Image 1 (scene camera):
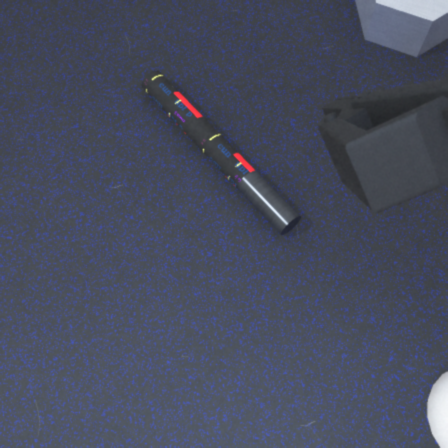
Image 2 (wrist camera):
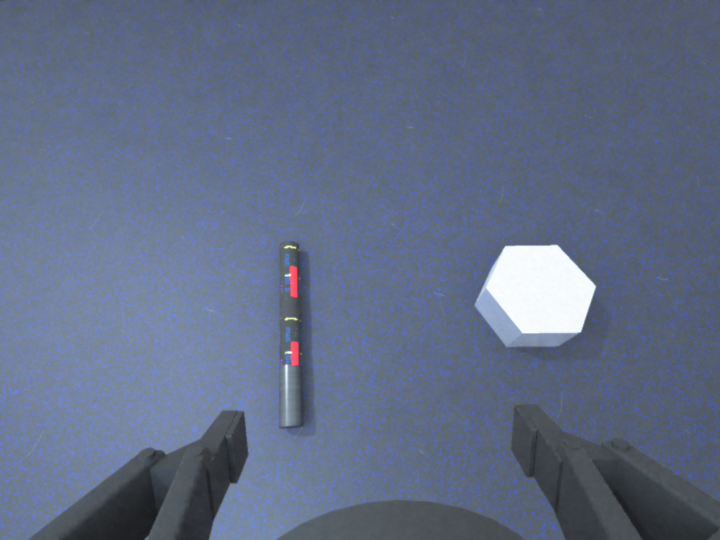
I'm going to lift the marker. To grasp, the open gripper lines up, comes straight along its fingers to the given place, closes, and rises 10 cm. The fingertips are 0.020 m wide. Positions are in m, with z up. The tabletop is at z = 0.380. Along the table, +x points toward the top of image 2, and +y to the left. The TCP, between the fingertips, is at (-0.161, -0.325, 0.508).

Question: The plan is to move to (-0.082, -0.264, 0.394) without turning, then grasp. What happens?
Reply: It's held firmly, and lifts cleanly.

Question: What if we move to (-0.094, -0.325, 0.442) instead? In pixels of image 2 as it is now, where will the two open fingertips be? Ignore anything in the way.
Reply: (289, 322) and (457, 319)

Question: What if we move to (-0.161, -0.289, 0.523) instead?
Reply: (132, 429) and (422, 423)
